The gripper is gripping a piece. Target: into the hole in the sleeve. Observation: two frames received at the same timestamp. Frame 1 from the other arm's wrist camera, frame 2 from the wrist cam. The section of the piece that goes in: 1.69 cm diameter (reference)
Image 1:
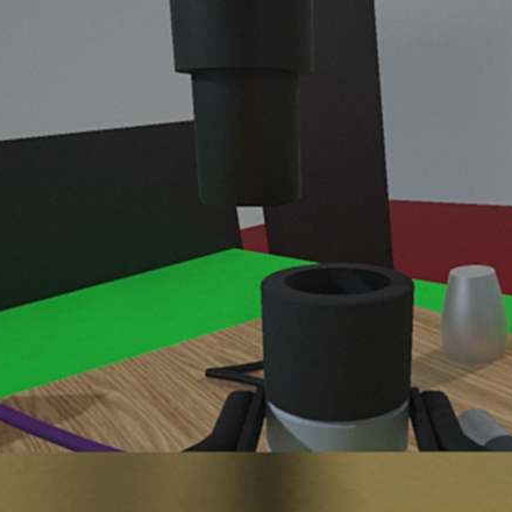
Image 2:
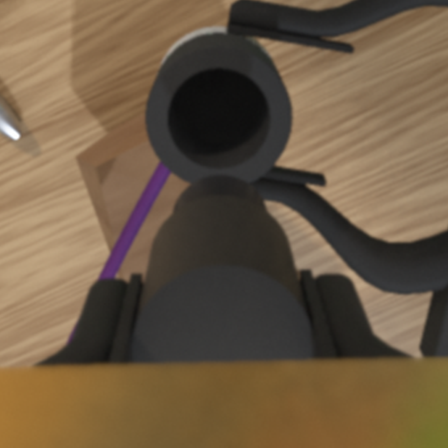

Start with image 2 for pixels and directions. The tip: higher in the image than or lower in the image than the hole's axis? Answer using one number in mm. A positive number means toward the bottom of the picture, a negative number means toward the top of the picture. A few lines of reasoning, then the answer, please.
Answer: Tip at [220, 220], hole at [218, 119]
Gap along the axis ≈ 14.5 mm
Pushed straight in, it lands at [219, 195]
Its miss has a component of 75.9 px toward the bottom of the picture
Scale that way ≈ 5.13 px/mm
Offset = 75.9 / 5.13 = 14.8 mm
=> 14.8
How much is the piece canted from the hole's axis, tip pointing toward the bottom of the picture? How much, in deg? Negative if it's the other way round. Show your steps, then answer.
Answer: Tip at [220, 220]
30 mm back along its center line: [221, 290]
If it were straight, that would be at [221, 290]
The difference has a component of 0.0 px toward the bottom of the picture
At about 6.67 px/mm, that's 0.0 / 6.67 = 0.0 mm
Its rear end leans asin(0.0 / 30) = 0° that way
=> 0
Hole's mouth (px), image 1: [337, 280]
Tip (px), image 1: [250, 200]
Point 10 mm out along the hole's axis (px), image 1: [337, 224]
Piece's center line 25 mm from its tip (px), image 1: [243, 38]
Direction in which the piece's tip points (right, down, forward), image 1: [0.00, 0.95, 0.31]
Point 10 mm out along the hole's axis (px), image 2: [219, 131]
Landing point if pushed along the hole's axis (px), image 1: [254, 283]
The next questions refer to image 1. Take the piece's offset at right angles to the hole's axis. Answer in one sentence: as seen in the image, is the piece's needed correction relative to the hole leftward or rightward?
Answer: Its needed correction is rightward.
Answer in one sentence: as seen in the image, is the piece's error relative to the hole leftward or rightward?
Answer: Its error is leftward.
